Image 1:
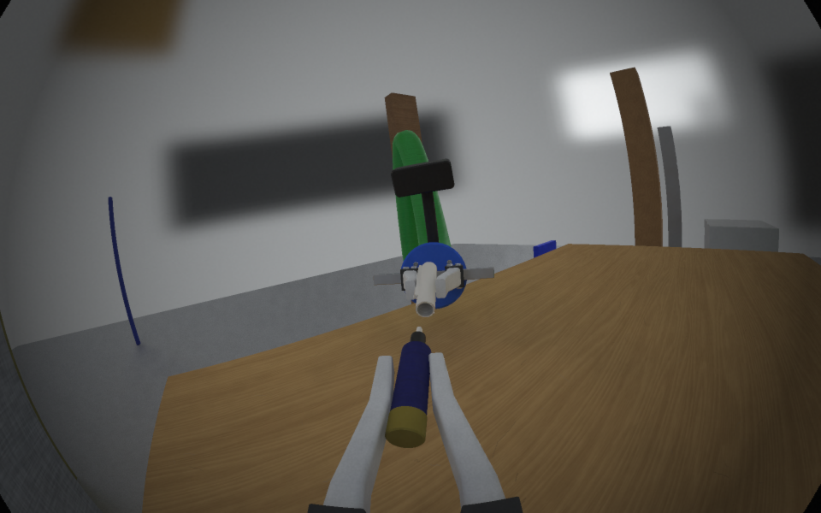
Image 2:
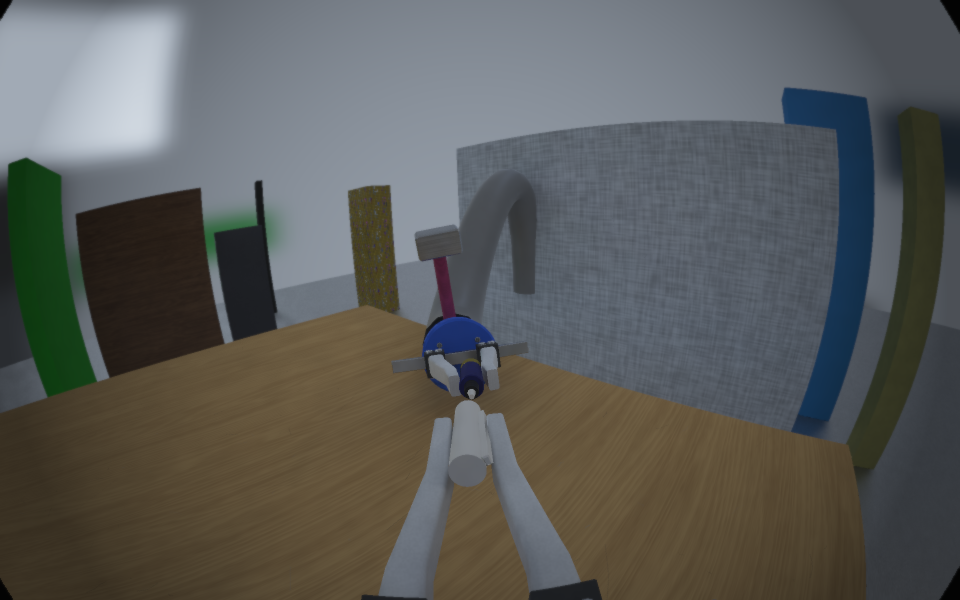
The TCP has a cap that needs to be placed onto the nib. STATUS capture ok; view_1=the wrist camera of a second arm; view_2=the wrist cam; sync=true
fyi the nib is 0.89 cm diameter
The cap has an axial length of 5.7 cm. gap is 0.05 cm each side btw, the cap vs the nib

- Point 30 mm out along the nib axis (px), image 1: [422, 299]
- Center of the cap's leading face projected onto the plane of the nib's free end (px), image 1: [423, 329]
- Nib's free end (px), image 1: [419, 328]

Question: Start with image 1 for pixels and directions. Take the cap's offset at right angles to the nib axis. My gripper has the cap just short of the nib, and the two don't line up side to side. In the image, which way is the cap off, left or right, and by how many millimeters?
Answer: Right, 2.2 mm

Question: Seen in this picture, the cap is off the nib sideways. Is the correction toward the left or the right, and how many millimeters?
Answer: Toward the left, 2.2 mm
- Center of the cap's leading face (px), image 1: [425, 309]
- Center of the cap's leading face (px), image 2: [467, 412]
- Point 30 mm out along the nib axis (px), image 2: [472, 416]
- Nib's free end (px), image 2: [471, 396]
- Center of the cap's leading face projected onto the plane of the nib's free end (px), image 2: [468, 399]
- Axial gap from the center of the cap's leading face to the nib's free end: 20.3 mm
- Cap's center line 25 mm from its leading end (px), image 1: [427, 289]
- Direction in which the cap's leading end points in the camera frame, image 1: [-0.11, 0.40, -0.91]
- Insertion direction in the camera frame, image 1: [-0.11, 0.40, -0.91]
